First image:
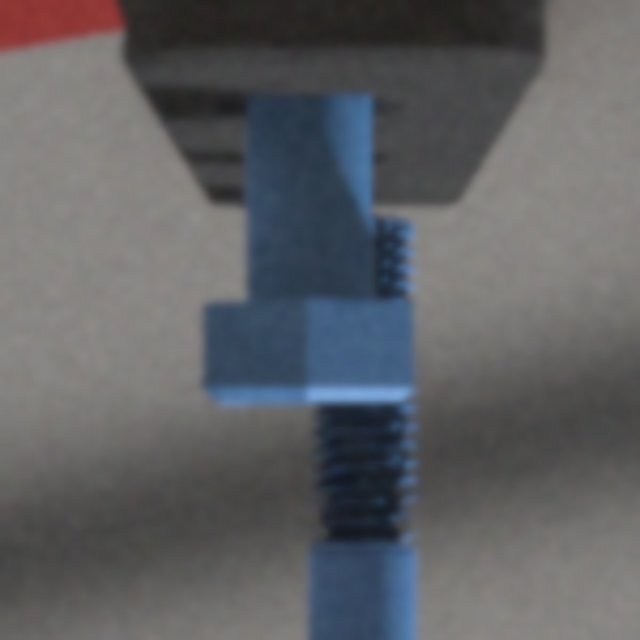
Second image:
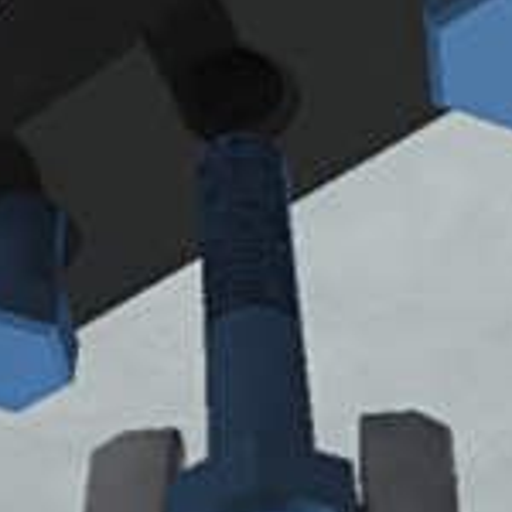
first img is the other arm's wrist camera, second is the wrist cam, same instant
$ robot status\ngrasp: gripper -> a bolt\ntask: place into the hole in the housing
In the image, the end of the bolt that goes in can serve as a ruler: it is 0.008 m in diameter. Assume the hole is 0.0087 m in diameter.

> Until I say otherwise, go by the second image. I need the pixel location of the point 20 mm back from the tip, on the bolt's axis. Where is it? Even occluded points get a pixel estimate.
(252, 313)
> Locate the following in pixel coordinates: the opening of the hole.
(235, 97)
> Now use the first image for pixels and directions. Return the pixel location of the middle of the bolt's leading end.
(362, 223)
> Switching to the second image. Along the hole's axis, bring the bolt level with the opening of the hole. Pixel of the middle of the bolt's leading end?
(243, 135)
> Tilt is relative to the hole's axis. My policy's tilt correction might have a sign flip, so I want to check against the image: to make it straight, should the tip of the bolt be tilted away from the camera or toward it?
The tip should be tilted toward the camera.
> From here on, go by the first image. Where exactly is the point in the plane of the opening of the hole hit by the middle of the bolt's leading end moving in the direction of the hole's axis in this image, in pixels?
(362, 162)
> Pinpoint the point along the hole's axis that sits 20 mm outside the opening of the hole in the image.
(313, 432)
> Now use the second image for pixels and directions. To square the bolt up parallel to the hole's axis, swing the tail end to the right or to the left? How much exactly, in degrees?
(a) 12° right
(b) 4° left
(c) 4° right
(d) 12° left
b
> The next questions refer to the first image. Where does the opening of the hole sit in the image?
(313, 159)
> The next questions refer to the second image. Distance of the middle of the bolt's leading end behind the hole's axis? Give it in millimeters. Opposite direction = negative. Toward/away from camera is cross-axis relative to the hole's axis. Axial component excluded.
4.1
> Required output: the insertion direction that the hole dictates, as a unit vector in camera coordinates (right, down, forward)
[0.07, -0.73, 0.68]
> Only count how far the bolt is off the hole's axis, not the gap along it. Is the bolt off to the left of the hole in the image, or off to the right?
It's off to the right.
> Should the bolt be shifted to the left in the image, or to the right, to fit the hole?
It should be shifted to the left.
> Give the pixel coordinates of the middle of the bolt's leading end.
(241, 167)
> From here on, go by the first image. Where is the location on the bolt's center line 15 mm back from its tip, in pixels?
(362, 425)
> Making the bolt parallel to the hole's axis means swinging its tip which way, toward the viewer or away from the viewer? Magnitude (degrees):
6° toward
